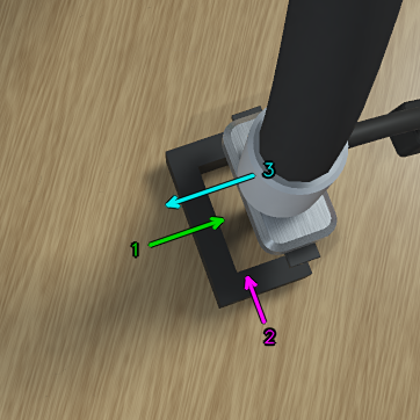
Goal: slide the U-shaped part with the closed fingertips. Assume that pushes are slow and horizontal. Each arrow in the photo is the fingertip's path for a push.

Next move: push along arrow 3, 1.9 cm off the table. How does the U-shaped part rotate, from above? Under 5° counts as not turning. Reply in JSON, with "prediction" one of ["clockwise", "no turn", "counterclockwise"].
{"prediction": "counterclockwise"}
